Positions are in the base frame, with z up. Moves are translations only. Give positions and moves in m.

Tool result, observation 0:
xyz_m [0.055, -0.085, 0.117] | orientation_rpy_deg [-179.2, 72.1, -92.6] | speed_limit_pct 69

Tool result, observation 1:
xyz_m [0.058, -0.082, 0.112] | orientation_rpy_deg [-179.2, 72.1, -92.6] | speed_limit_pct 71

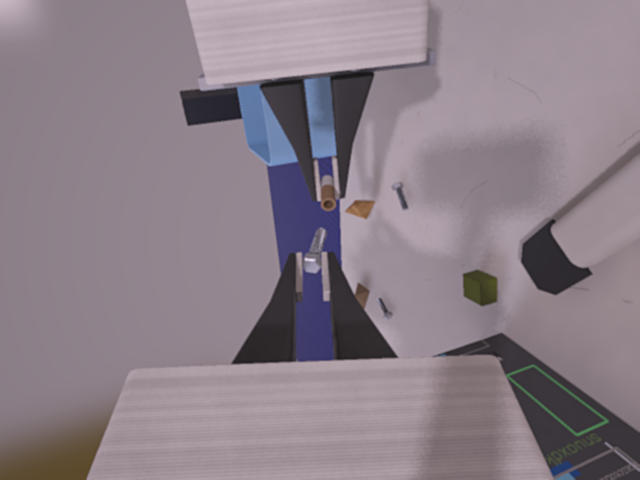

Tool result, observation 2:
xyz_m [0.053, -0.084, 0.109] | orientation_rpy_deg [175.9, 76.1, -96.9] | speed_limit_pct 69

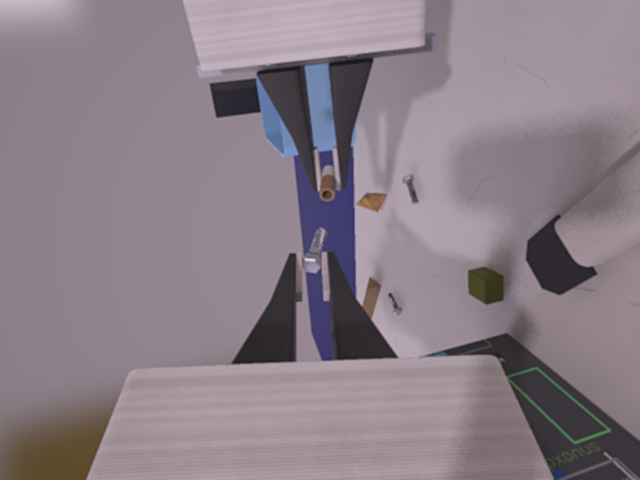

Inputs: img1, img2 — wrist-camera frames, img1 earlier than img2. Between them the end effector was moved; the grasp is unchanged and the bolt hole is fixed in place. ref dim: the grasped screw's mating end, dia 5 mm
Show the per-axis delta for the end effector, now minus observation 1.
[-0.005, -0.002, -0.003]
